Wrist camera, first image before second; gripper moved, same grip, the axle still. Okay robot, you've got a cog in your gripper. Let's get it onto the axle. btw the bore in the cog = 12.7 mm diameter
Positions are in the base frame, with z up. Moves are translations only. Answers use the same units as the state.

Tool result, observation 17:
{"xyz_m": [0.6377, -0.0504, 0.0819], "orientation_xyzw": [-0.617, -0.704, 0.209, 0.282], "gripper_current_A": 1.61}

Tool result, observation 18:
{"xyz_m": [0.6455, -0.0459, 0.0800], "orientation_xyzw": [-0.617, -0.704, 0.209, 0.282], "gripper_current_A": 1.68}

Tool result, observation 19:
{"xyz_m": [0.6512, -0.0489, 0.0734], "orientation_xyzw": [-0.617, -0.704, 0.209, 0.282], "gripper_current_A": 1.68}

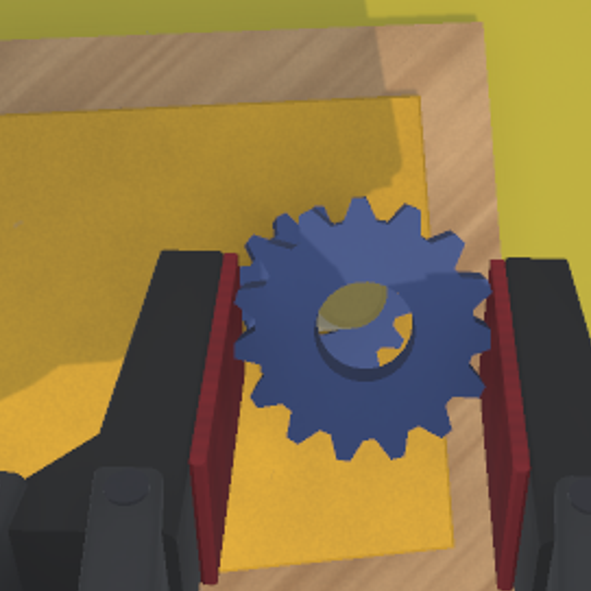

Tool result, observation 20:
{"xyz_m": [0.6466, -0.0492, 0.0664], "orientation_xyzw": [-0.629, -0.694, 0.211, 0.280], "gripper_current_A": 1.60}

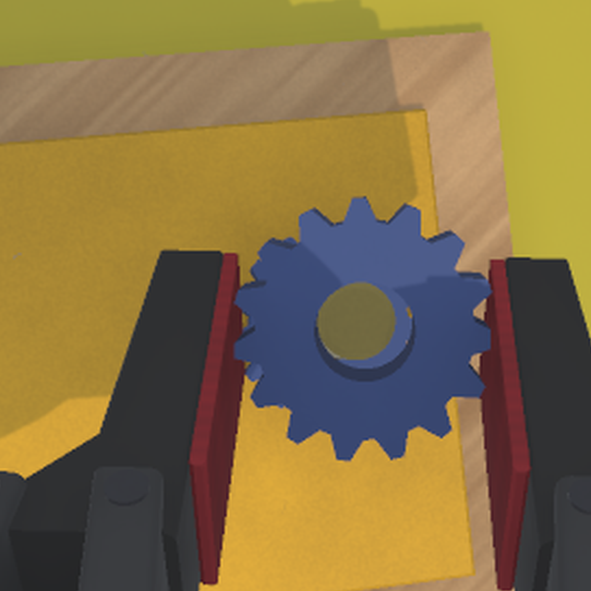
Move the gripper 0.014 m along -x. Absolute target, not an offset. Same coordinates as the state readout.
[0.6326, -0.0492, 0.0664]

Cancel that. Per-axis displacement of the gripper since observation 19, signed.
[-0.0046, -0.0003, -0.0070]
